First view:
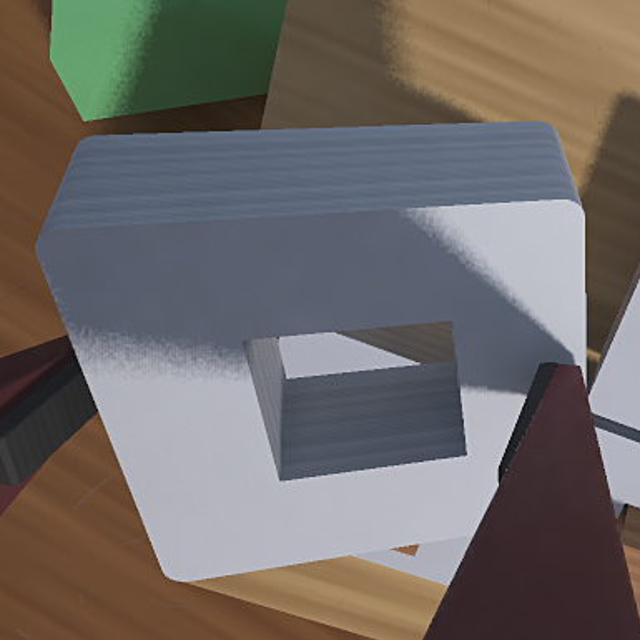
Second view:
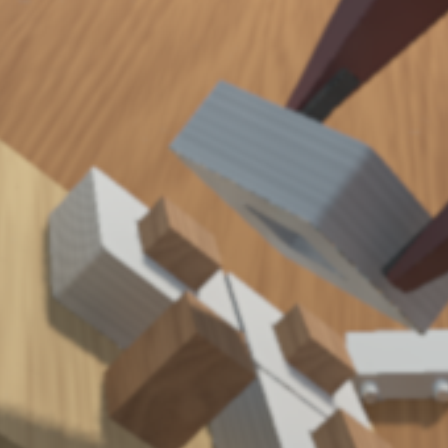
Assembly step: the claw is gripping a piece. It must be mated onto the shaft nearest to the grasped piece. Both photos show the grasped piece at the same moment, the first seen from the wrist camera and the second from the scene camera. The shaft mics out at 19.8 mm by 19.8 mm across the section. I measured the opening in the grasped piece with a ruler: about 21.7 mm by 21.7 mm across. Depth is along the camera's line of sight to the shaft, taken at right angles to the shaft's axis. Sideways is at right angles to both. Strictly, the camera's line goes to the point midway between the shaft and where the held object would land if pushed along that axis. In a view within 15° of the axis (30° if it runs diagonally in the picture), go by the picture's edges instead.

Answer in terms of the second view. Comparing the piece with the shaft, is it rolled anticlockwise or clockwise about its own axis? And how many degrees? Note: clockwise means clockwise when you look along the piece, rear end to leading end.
Anticlockwise, 19.3 degrees
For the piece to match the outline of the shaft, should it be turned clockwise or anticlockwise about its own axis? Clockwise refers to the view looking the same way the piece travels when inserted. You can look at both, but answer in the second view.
Clockwise
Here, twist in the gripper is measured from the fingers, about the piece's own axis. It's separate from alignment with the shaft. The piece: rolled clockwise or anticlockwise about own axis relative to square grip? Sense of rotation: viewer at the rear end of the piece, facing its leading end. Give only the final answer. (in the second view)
Clockwise
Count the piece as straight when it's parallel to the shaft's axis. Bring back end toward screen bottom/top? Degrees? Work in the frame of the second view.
Toward screen bottom, 9.0°
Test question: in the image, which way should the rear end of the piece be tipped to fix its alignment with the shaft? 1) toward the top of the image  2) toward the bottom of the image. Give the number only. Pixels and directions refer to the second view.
2
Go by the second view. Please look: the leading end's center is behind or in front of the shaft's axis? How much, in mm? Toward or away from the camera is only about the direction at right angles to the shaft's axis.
In front, 8.0 mm
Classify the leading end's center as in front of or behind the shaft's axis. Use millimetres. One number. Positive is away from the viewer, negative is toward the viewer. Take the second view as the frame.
-8.0
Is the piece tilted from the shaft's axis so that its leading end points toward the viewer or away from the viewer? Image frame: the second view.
Toward
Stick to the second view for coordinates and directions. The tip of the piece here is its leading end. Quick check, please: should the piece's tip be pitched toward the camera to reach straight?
No
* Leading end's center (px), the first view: (362, 306)
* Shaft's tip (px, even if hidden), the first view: (454, 263)
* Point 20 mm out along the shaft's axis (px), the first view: (415, 324)
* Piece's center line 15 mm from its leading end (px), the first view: (363, 378)
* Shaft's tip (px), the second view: (221, 332)
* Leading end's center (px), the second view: (295, 241)
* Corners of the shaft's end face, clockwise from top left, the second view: (186, 289), (244, 333), (257, 377), (196, 331)
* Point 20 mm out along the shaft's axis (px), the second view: (280, 275)
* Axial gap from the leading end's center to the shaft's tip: 29.7 mm
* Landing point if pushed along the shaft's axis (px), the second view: (204, 329)
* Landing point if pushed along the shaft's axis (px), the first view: (431, 216)
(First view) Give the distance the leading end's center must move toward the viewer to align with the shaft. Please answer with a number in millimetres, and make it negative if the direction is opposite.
-5.0
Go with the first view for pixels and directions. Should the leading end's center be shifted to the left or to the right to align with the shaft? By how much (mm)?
Right, 7.0 mm
